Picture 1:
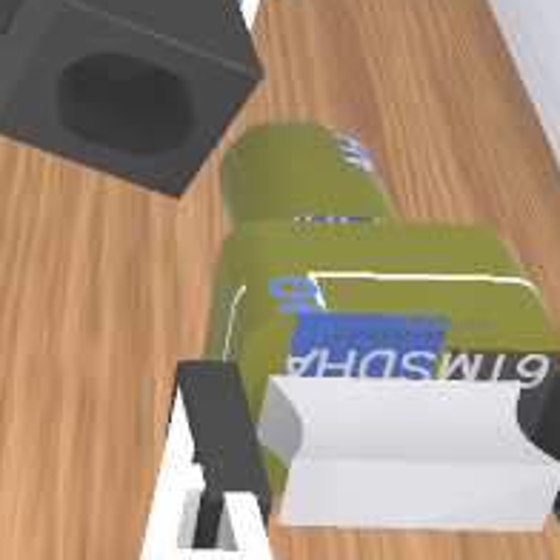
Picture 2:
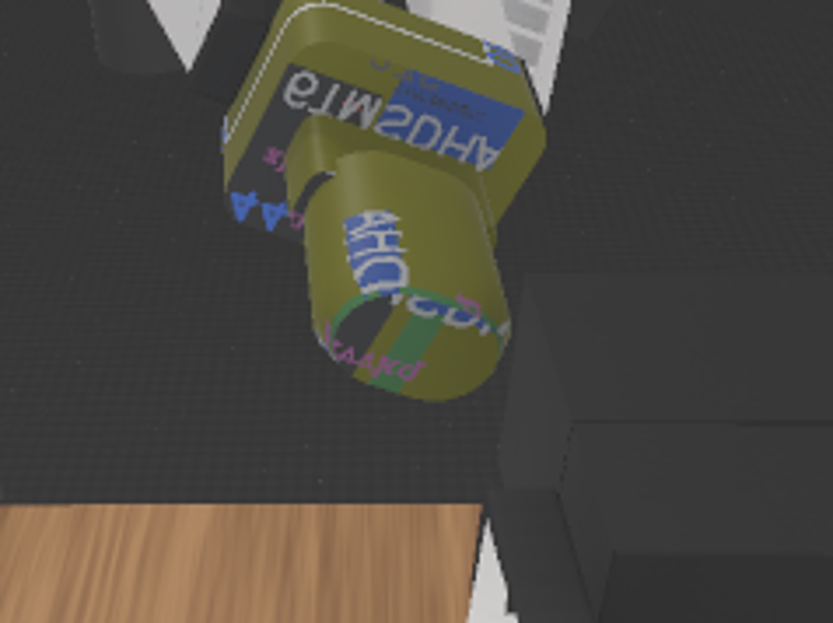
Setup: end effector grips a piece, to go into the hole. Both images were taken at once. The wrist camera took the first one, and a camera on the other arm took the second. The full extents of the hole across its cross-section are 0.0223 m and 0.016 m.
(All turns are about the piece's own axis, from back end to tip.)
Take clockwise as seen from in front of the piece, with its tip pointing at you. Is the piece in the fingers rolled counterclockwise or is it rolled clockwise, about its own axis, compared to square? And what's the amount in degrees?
0°
